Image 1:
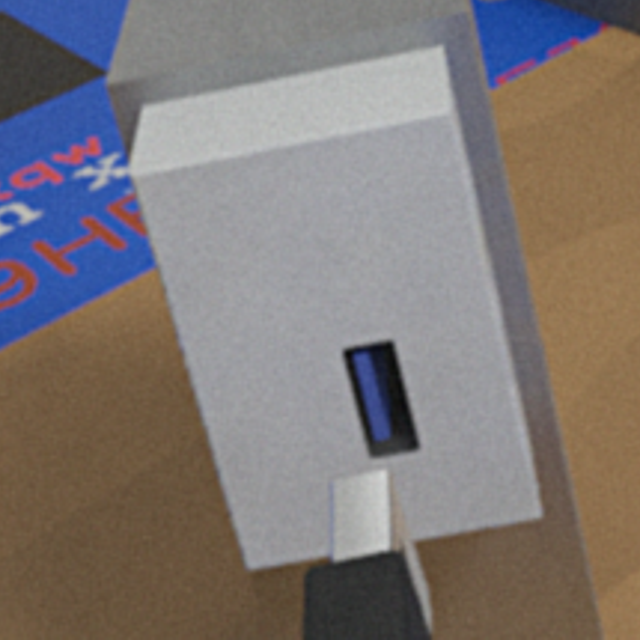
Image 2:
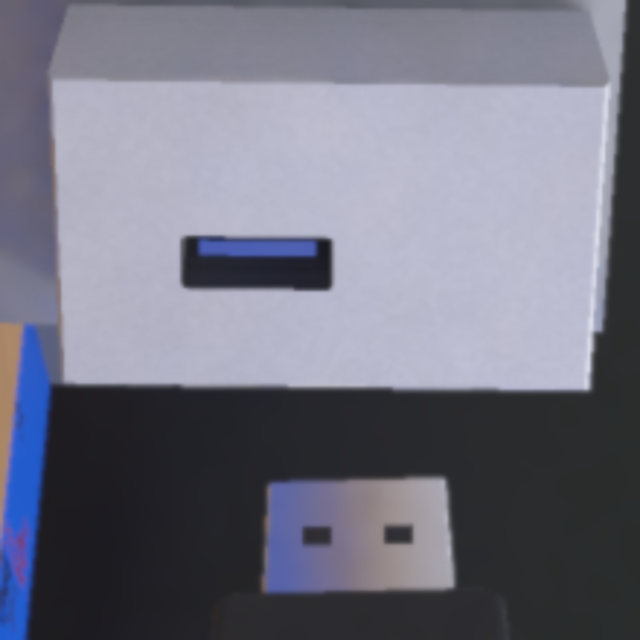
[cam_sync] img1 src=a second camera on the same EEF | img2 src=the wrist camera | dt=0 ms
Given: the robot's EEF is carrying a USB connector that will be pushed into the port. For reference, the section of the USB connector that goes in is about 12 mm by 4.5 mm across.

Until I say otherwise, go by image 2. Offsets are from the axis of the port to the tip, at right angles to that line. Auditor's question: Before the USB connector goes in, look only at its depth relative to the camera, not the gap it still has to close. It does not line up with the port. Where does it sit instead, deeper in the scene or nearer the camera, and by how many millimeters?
Deeper in the scene, 0.8 mm
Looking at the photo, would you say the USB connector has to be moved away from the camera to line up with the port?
No
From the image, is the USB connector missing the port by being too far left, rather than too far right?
No
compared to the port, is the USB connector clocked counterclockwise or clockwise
counterclockwise
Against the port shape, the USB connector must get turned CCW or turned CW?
CW
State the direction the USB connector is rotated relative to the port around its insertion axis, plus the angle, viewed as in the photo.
counterclockwise, 3°
